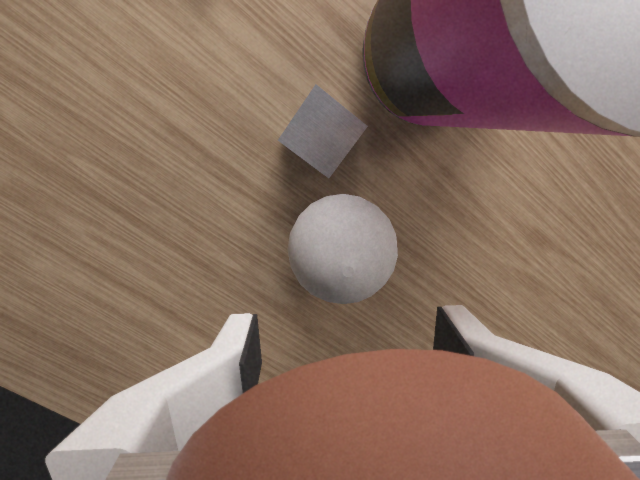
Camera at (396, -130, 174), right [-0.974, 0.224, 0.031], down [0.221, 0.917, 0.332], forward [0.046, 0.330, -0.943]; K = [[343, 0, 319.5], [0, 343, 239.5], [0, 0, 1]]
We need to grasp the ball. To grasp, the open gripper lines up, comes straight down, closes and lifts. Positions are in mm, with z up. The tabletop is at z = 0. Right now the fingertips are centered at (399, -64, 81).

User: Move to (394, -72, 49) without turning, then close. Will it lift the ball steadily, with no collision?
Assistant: No.
